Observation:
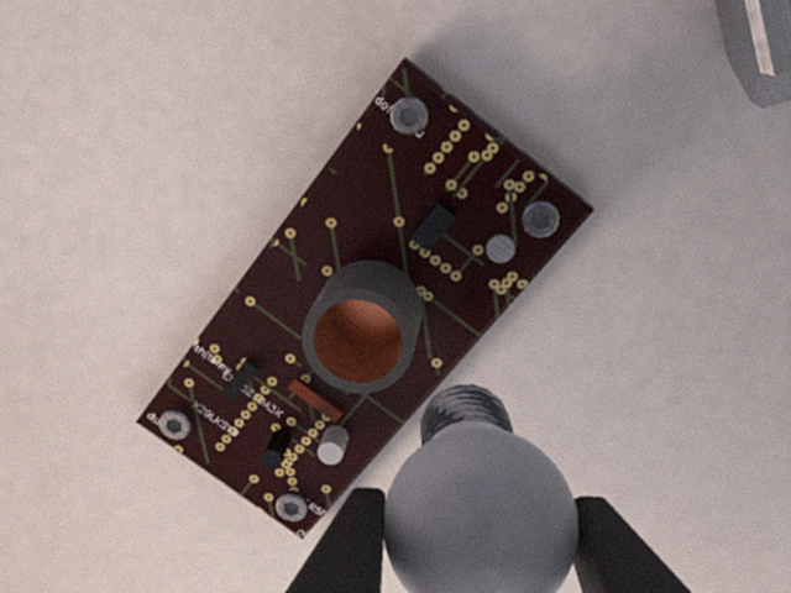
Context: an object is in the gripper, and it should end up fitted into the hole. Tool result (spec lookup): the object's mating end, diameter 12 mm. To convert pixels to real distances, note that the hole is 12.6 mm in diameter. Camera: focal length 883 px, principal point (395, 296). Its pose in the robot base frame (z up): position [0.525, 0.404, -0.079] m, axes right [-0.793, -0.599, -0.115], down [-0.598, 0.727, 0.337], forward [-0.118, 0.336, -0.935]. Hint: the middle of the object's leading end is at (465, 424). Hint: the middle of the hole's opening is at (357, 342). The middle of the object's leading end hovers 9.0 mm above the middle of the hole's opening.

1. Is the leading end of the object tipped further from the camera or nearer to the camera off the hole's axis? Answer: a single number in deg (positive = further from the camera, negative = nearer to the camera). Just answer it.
4.9
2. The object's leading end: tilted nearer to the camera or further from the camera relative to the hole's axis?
further
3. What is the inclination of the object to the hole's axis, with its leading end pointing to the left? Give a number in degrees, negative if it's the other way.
4.8
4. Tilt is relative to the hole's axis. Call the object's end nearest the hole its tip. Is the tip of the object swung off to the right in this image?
No.
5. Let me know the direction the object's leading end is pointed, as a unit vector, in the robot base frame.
[0.04, 0.11, -0.99]
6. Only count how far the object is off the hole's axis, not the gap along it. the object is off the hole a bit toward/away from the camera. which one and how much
away, 3.9 mm
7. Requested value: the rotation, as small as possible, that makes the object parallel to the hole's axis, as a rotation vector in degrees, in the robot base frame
[-6, 2, 0]
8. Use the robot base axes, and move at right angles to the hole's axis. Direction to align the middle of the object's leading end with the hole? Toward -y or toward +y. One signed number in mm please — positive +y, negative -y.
3.6
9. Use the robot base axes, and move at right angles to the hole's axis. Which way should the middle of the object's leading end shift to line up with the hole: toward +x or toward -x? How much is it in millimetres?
+x, 16.8 mm
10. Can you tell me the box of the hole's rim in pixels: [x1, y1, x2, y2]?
[313, 299, 402, 382]
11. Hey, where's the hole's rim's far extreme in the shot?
(349, 381)
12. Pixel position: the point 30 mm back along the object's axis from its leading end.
(483, 552)
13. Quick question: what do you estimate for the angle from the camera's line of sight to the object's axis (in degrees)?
24.5°
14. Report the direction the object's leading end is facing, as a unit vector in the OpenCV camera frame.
[0.02, -0.28, 0.96]
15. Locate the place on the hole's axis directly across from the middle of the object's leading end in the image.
(346, 368)
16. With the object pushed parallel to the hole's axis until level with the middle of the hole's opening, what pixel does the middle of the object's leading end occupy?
(468, 394)
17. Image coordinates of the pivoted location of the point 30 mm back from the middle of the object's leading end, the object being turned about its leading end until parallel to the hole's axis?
(452, 567)
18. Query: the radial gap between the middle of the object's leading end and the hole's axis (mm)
17.2 mm
